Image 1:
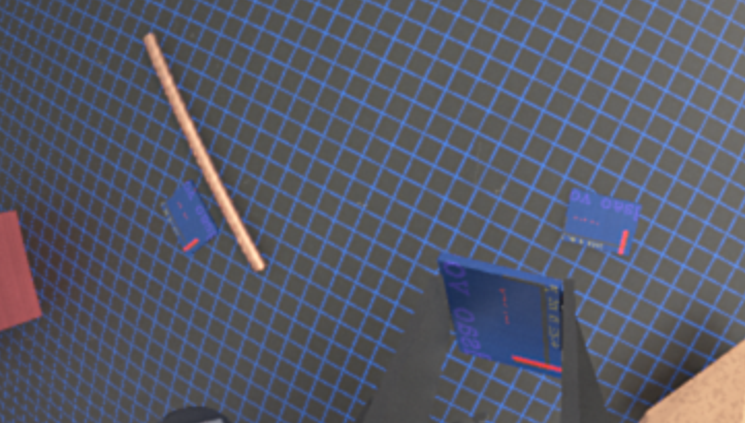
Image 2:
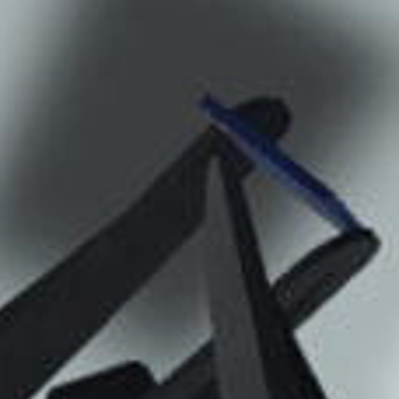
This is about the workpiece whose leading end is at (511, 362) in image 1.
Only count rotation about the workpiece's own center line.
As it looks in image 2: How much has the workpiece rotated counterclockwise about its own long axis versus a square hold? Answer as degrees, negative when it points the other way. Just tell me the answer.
+16

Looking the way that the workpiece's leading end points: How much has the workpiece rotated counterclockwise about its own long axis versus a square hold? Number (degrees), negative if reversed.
-16

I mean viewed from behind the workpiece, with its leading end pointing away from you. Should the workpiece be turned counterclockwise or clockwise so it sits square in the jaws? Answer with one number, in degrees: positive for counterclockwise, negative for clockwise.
+16
